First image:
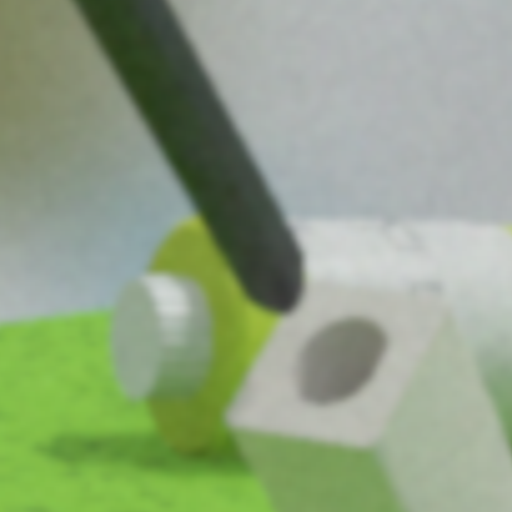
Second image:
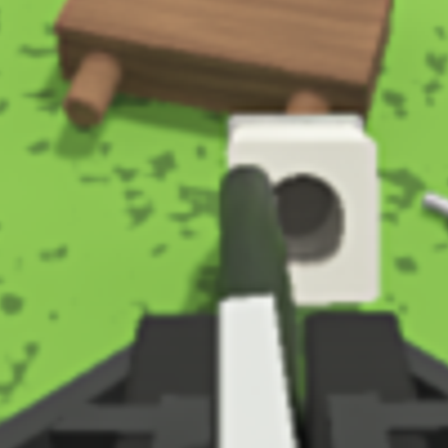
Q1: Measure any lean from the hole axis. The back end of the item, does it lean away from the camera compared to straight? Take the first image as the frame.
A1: No
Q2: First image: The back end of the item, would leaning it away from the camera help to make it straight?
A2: Yes
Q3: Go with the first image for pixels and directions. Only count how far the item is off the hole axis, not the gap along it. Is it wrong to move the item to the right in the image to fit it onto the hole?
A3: No
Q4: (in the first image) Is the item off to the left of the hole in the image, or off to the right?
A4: It's off to the left.
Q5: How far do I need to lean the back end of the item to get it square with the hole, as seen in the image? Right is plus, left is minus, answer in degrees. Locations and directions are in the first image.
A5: 3°
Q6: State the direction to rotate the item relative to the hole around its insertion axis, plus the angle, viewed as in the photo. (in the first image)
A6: clockwise, 6°
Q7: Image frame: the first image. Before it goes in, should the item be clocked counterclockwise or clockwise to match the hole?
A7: clockwise
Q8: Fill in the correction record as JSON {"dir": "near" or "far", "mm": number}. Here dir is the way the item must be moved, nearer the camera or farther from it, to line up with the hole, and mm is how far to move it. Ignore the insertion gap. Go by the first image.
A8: {"dir": "near", "mm": 8}
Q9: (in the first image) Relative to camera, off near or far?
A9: Far
